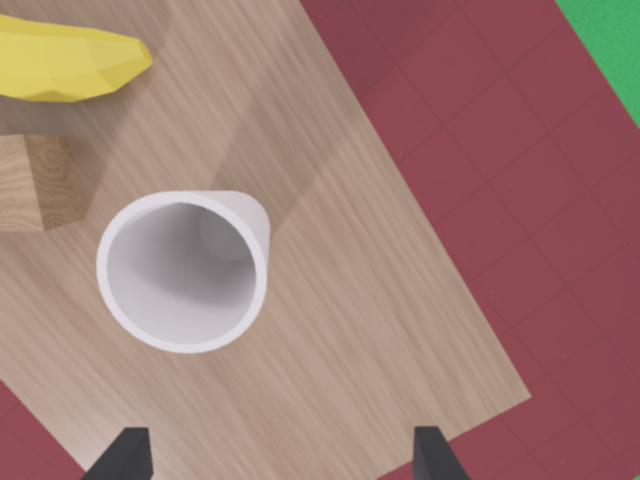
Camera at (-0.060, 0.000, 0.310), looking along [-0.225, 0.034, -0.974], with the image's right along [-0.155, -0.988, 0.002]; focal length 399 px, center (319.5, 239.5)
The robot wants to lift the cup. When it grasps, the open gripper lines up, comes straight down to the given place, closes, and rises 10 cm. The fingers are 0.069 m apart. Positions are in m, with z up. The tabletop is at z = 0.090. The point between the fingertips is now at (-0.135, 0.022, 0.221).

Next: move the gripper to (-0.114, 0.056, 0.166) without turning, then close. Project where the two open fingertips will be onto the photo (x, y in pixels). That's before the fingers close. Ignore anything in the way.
(109, 312) and (286, 312)

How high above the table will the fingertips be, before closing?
0.076 m

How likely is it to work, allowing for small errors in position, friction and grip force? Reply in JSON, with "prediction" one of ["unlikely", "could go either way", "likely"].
{"prediction": "likely"}

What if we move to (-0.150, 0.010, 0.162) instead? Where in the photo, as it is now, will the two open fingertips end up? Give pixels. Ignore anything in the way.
(246, 372) and (413, 371)

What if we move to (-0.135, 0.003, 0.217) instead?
(226, 432) and (481, 432)
